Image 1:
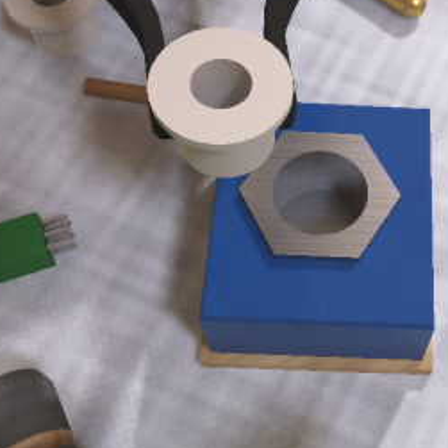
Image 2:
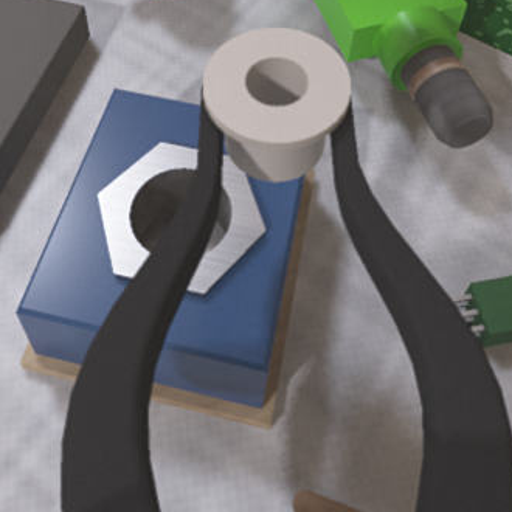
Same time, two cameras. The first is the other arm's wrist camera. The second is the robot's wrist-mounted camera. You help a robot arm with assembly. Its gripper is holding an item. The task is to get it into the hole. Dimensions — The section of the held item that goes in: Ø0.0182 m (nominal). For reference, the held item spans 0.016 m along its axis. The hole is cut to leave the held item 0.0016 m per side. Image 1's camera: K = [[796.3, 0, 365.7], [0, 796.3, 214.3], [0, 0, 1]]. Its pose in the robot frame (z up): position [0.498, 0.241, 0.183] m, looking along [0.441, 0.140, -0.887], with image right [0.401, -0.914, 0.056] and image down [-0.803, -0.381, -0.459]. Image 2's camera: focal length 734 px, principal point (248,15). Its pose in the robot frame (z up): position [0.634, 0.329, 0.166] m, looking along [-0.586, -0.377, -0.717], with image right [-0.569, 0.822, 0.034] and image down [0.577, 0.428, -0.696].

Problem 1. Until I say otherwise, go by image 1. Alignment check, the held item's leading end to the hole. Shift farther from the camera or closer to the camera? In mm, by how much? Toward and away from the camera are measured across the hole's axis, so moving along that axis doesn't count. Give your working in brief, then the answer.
Image 1: bottom at (226,136), hole at (320,191)
Image 2: bottom at (274,138), hole at (180,212)
Let g be the gap along the axis, d the offset away from image 1's camera, and s the offset to the right in image 1
s ≈ -17.9 mm
In image 1 it looks 10.3 mm out along the axis: 0.48 g + 0.87 d + 0.09 s = 10.3
In image 2 it looks 11.4 mm out along the axis: 0.49 g - 0.86 d + 0.16 s = 11.4
Solving: g = 27.0 mm, d = -1.2 mm
=> Farther, 1.2 mm
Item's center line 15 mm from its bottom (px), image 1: (221,88)
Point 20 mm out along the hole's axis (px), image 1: (320,143)
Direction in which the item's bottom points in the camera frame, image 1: [-0.10, 0.46, 0.88]
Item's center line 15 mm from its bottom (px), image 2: (276,86)
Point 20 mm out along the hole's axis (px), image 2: (177,158)
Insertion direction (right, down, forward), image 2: [-0.03, 0.70, 0.72]
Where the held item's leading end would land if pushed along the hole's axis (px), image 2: (267,213)
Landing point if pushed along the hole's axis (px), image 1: (239,203)
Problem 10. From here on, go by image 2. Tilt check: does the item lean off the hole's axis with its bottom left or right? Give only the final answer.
Right
